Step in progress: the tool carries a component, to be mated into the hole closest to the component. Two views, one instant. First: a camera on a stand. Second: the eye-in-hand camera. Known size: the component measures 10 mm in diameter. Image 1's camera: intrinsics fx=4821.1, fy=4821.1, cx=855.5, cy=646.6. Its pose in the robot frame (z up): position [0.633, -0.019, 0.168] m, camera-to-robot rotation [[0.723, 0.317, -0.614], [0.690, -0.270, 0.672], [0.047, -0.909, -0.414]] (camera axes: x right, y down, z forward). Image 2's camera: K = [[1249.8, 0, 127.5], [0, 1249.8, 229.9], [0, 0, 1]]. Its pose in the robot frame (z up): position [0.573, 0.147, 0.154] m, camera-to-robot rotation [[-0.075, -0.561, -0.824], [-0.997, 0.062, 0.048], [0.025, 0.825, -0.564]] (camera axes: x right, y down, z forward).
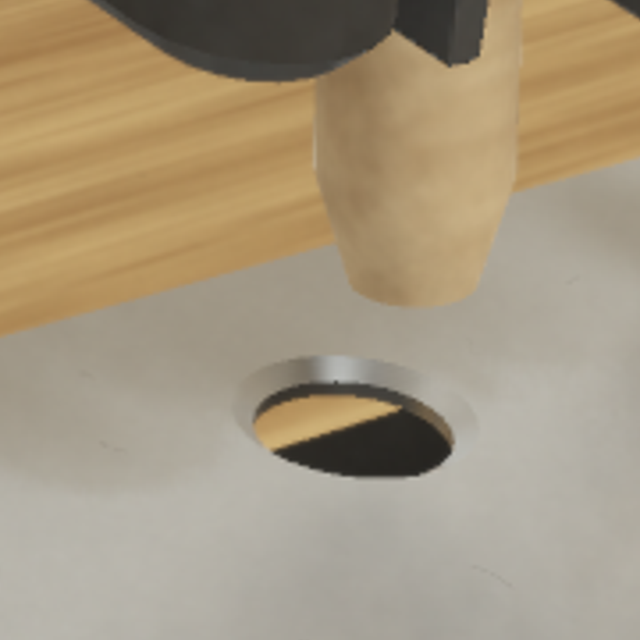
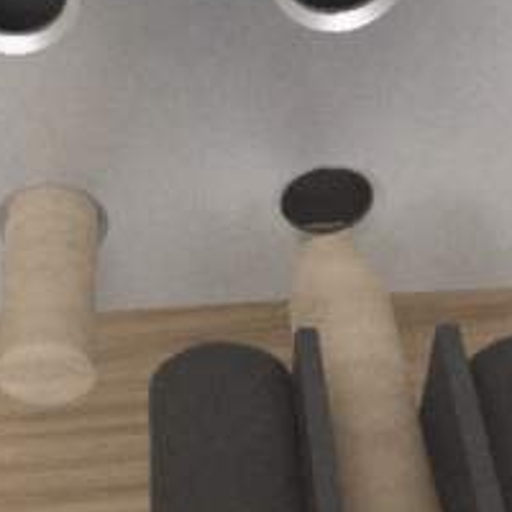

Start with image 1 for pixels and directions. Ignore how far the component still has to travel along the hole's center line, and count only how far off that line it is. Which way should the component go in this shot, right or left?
It should go left.

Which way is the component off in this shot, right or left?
It's off to the right.

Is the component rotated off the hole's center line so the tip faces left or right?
right

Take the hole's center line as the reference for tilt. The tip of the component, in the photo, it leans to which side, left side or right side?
right

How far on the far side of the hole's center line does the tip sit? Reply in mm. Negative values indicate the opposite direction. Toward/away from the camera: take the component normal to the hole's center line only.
-0.5
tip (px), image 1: (413, 279)
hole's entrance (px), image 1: (355, 416)
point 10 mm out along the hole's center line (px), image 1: (378, 241)
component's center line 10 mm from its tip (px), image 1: (416, 94)
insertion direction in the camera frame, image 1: [-0.16, 0.85, 0.51]
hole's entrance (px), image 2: (327, 207)
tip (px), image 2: (328, 253)
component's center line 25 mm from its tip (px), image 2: (374, 470)
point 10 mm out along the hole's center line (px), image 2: (339, 275)
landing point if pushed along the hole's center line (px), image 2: (318, 196)
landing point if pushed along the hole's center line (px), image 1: (393, 425)

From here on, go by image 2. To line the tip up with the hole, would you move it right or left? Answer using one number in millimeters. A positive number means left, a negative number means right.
-0.8
